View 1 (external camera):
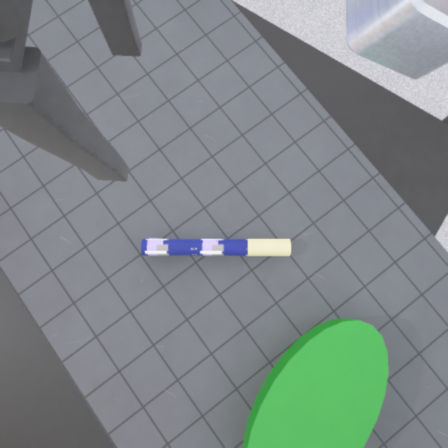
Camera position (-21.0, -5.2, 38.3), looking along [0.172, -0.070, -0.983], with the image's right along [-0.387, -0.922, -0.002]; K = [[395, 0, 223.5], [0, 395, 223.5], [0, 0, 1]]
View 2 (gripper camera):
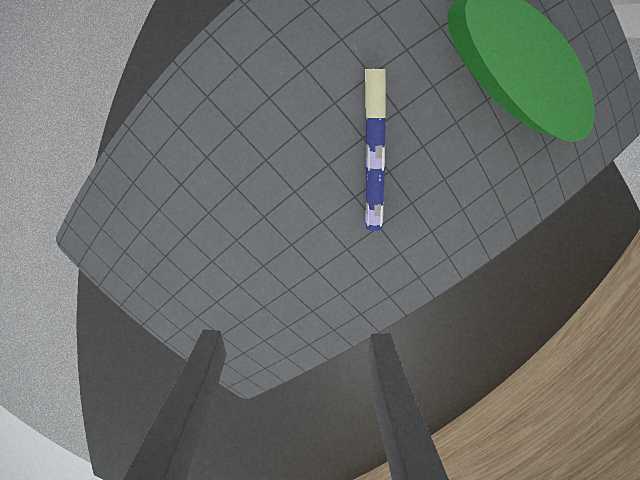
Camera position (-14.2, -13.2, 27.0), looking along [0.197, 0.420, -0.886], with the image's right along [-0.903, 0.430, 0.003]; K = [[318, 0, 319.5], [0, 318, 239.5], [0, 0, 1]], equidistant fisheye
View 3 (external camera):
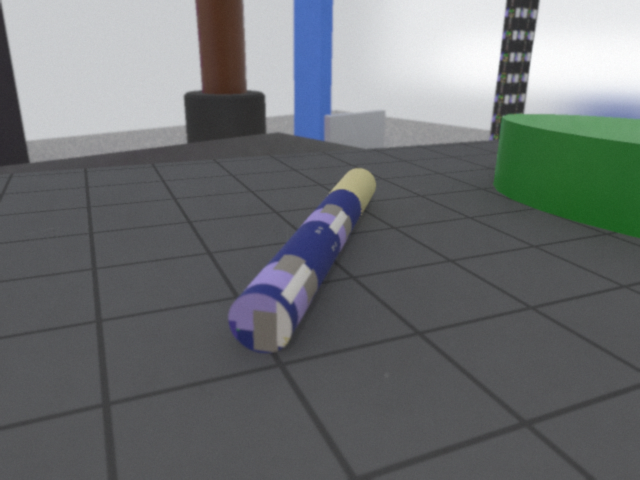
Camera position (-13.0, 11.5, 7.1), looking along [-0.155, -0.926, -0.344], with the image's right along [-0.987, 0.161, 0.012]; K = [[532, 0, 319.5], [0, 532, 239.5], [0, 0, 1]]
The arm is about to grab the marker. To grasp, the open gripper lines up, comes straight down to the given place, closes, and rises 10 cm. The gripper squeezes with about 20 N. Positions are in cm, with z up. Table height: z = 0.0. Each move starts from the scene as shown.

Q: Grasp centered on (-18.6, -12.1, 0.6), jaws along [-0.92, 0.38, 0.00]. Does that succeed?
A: Yes.

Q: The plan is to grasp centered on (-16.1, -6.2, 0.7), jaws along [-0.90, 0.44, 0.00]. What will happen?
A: It's held firmly, and lifts cleanly.

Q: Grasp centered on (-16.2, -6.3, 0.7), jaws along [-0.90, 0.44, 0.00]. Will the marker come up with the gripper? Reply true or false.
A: true

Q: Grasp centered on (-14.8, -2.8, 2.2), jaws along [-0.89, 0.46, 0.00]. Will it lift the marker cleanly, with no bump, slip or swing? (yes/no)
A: no

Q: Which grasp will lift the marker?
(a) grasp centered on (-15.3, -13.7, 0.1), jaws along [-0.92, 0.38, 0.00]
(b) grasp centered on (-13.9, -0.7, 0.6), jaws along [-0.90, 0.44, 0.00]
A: (b)

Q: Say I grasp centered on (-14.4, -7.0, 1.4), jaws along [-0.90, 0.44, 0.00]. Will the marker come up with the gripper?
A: No

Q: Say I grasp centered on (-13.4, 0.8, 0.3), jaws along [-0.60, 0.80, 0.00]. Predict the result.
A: It slips out as the fingers close.
